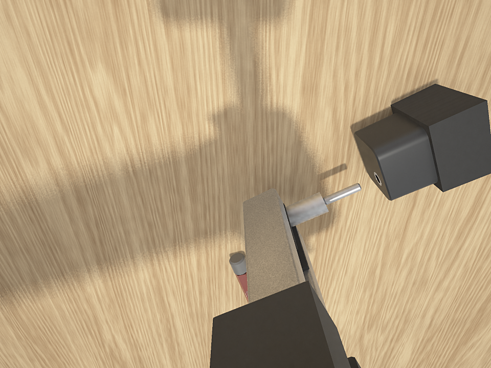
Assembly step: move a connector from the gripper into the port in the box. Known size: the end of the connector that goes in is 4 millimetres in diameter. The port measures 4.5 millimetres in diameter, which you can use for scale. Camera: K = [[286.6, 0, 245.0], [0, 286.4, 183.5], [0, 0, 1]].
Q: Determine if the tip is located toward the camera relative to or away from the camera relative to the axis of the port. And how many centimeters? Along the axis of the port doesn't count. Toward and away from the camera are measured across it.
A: Hard to tell from this view: probably between 0.8 cm toward and 0.2 cm away. A closer look or another angle would help.

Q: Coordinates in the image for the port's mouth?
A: (377, 178)

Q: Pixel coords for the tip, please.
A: (360, 186)

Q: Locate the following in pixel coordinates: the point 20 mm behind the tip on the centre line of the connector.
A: (320, 203)

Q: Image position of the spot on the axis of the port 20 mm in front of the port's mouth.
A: (336, 196)

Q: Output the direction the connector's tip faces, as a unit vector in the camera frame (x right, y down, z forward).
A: [0.88, -0.42, -0.22]

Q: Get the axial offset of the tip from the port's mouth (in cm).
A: 0.8

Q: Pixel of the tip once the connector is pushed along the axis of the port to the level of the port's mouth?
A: (377, 178)

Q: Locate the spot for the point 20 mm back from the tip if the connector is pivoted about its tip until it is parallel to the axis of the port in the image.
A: (320, 203)
